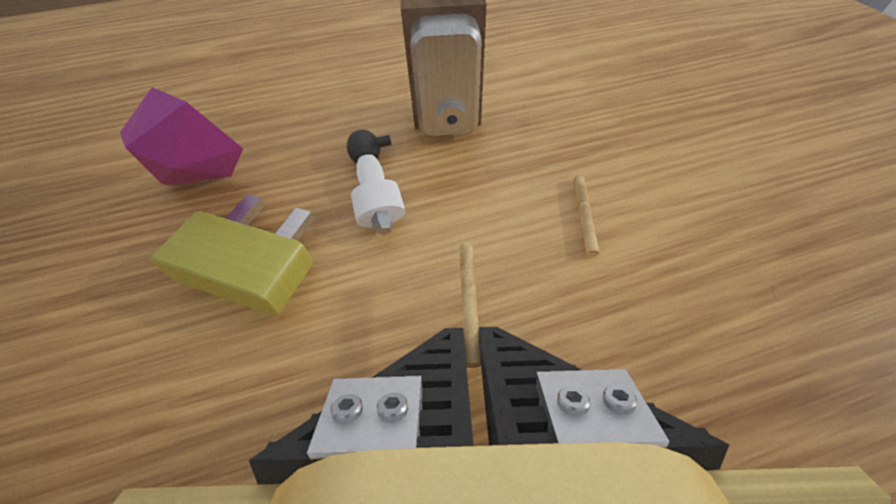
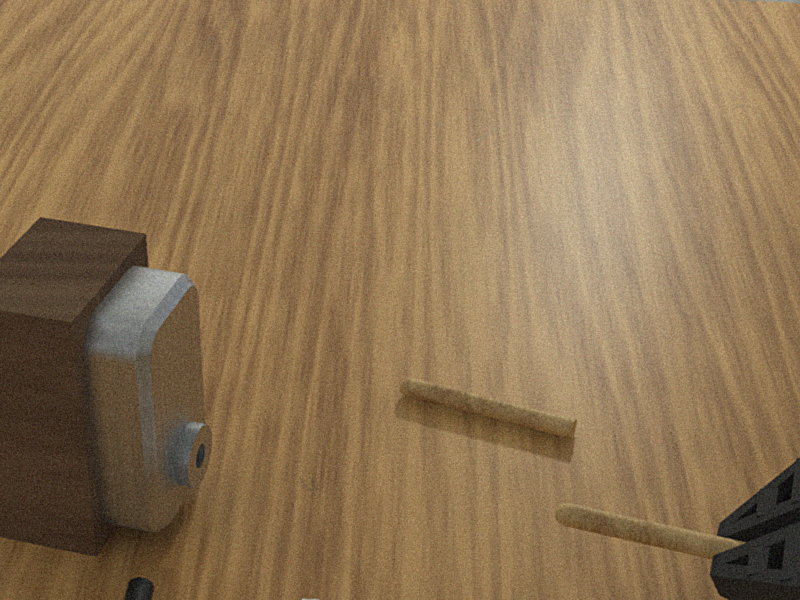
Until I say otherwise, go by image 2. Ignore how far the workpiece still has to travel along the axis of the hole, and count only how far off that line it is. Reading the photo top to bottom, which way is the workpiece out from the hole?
Toward the top
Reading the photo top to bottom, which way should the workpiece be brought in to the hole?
Toward the bottom
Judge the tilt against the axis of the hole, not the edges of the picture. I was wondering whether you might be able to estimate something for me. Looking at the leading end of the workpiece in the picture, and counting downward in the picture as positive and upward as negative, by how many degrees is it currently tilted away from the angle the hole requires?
-2°
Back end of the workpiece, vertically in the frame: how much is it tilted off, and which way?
2°, down
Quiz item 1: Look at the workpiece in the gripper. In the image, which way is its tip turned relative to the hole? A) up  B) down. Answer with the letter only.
A
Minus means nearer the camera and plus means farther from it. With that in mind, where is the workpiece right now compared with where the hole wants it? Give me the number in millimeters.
-1.7 mm
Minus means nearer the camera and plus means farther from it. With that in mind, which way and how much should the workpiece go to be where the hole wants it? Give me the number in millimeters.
+1.7 mm
